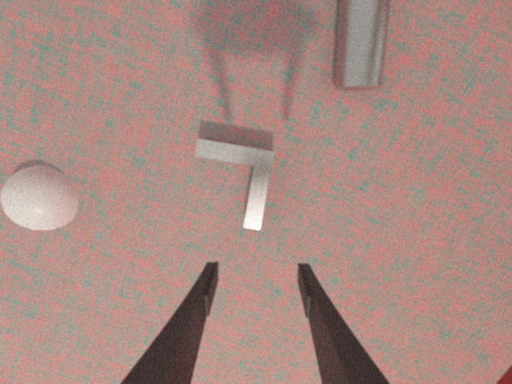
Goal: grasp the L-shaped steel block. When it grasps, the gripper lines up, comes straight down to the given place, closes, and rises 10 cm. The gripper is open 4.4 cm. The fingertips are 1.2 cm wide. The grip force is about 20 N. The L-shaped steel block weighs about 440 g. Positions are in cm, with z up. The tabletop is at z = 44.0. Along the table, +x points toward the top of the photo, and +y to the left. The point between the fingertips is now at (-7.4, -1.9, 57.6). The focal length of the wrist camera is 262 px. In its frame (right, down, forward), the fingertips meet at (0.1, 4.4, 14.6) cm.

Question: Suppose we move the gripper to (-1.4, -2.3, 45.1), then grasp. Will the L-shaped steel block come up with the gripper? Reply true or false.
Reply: false

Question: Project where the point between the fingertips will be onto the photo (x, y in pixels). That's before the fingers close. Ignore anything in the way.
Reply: (262, 144)

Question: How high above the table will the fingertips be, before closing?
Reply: 1.1 cm
